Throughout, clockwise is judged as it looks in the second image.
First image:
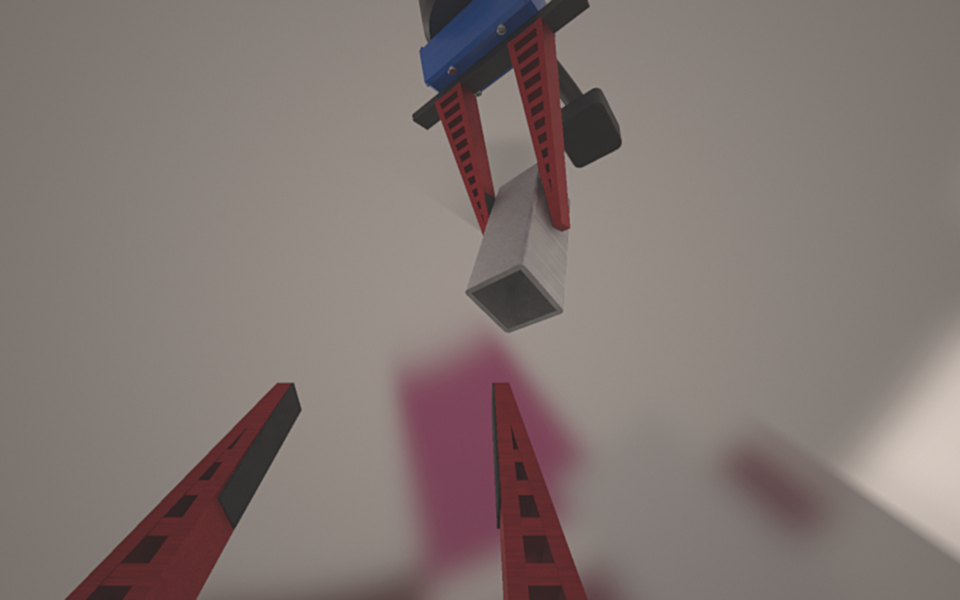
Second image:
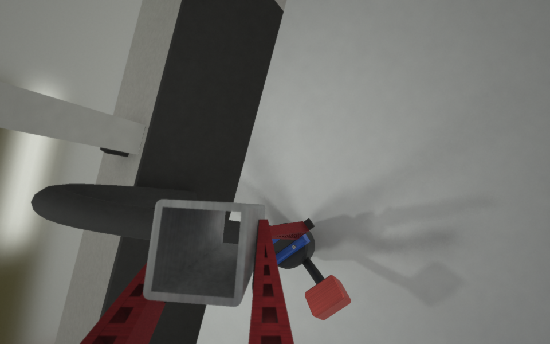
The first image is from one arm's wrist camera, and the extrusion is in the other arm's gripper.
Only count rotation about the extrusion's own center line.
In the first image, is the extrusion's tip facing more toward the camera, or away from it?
Toward
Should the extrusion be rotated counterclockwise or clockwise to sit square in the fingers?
Counterclockwise
